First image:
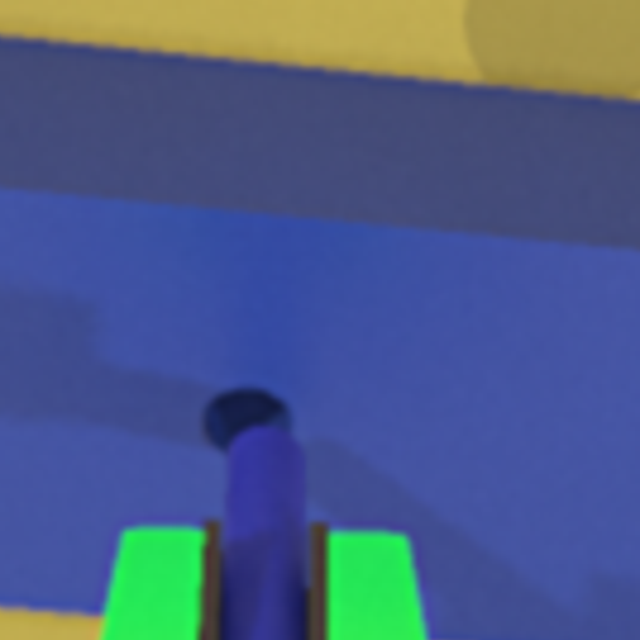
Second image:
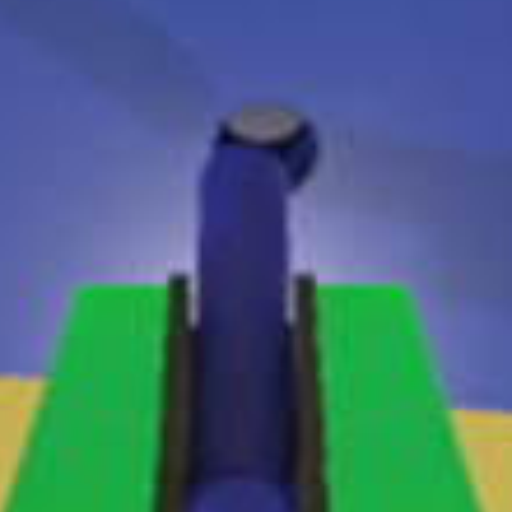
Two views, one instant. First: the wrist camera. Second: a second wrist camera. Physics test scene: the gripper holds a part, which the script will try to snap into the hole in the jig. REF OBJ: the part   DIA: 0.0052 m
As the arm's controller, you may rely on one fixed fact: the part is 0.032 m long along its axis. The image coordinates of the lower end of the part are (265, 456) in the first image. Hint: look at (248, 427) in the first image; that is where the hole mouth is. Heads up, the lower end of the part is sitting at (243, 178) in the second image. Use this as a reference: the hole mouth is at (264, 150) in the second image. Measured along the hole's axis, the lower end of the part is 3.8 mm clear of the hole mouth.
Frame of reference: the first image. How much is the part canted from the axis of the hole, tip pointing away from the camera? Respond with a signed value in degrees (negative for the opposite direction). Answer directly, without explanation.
6
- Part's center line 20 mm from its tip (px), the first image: (263, 615)
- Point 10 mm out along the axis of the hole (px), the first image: (245, 512)
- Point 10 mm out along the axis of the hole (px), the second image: (266, 221)
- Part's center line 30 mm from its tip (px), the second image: (241, 493)
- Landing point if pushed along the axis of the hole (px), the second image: (243, 153)
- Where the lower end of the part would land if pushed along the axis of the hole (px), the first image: (266, 425)
